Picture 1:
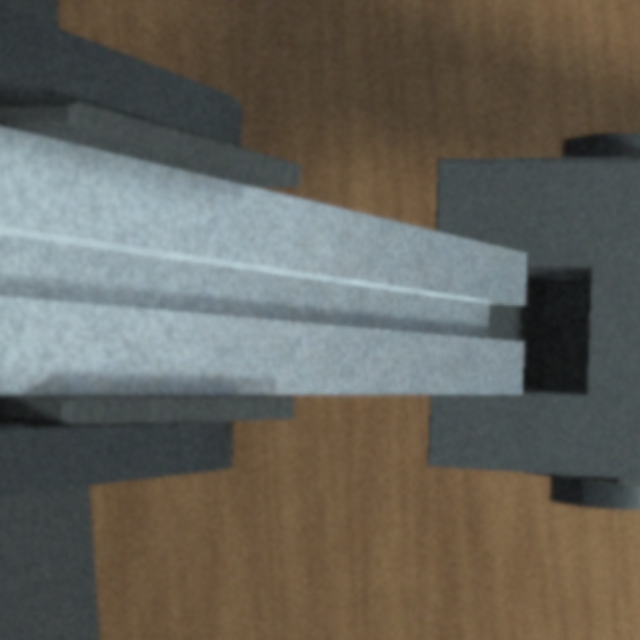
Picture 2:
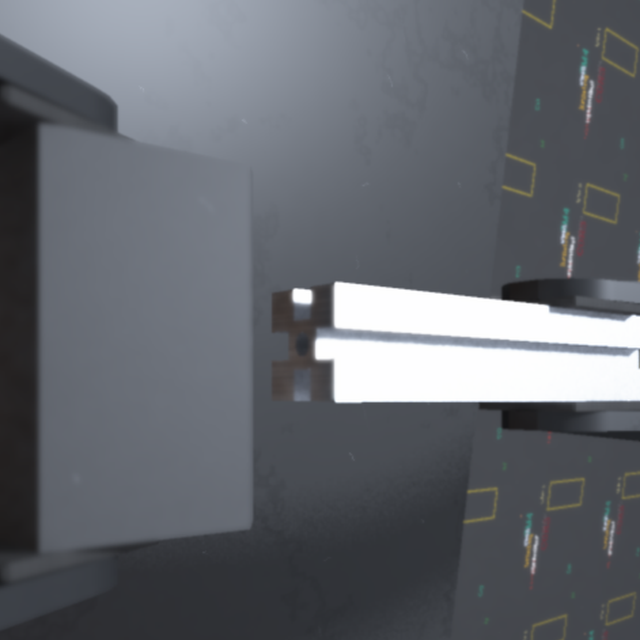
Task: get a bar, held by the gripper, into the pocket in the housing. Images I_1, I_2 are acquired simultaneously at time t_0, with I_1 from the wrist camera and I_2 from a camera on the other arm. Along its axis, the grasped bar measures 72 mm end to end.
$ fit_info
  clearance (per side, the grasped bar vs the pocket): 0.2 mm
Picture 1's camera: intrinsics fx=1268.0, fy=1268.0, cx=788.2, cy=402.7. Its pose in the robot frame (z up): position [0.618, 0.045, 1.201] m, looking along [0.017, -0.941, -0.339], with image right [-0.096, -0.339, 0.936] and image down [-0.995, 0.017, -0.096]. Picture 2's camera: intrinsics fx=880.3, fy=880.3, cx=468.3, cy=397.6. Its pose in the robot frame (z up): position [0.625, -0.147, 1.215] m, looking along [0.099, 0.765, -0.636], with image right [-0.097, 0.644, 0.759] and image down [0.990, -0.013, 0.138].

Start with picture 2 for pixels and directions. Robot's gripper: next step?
It's lined up and straight, so slide it straight in.
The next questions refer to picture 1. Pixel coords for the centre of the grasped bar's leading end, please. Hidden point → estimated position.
[460, 321]
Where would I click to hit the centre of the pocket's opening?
[530, 329]
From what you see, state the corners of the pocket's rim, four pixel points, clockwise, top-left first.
[475, 265], [592, 266], [587, 395], [471, 390]
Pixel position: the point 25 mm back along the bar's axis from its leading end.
[321, 306]
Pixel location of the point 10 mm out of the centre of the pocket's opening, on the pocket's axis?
[491, 325]
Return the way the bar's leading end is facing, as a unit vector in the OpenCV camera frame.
[0.24, -0.01, 0.97]
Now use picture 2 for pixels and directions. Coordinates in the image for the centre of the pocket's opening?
[181, 338]
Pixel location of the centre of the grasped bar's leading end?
[302, 344]
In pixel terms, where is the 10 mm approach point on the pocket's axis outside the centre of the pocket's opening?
[256, 342]
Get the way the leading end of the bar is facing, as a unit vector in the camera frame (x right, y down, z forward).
[-0.72, 0.00, -0.70]
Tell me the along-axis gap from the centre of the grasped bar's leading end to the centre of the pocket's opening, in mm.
17.0
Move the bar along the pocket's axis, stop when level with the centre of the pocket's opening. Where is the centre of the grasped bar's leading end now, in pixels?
[181, 338]
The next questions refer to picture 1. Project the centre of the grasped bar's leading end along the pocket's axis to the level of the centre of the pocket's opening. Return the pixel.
[530, 329]
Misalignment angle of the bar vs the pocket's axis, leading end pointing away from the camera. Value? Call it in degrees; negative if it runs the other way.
0
